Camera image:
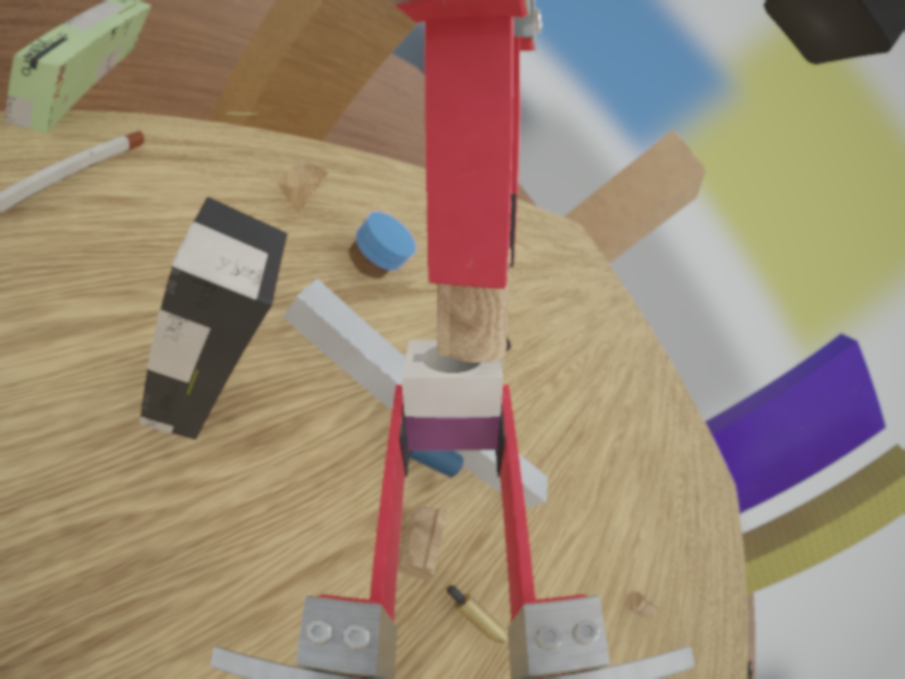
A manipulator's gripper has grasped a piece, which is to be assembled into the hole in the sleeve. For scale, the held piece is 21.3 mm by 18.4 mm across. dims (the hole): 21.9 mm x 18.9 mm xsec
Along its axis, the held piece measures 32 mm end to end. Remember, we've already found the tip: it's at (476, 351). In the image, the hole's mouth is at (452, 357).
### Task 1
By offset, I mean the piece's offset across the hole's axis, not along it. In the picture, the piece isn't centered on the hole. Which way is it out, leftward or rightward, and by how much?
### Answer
Rightward, 7.4 mm
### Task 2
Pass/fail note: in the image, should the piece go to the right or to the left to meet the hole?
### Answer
To the left
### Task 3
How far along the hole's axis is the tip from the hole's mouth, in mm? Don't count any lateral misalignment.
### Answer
2.0 mm
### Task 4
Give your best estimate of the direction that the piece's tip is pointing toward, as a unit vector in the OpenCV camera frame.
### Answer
[-0.01, 0.95, 0.32]
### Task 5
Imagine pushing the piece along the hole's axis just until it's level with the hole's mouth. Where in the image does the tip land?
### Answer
(476, 357)
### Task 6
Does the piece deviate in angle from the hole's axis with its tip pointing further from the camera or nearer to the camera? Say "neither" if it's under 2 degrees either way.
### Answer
Nearer
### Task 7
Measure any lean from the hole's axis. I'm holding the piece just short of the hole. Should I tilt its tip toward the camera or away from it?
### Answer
Away from the camera.
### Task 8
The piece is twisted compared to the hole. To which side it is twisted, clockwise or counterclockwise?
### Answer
Counterclockwise
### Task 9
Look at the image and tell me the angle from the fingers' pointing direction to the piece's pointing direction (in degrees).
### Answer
9
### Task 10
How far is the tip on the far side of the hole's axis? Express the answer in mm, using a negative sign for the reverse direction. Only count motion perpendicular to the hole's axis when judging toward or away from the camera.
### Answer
0.6
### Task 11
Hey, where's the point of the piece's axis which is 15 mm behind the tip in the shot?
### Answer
(477, 304)
